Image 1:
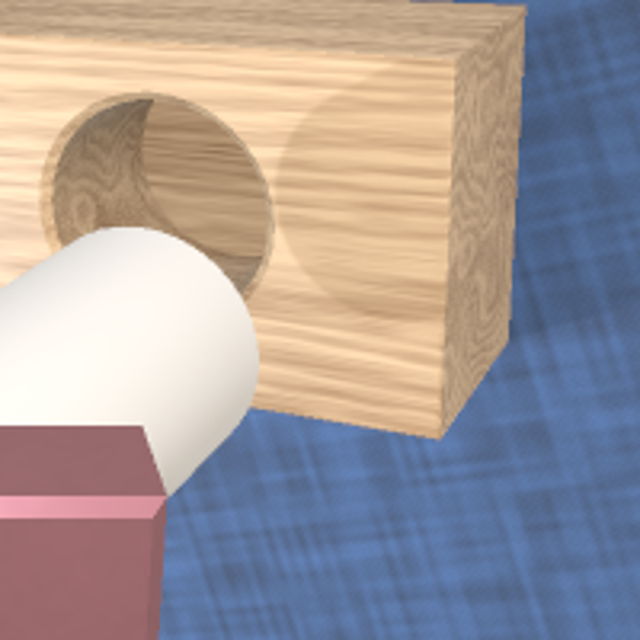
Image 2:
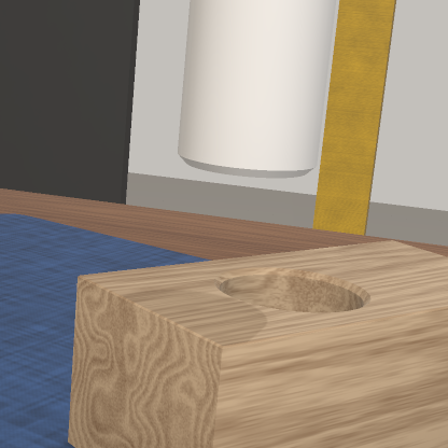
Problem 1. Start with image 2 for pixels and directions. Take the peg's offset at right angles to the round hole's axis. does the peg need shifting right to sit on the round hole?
yes

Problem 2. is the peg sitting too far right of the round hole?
no

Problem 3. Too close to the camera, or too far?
Too close.

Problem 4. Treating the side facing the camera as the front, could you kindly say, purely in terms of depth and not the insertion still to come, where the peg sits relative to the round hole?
In front of it
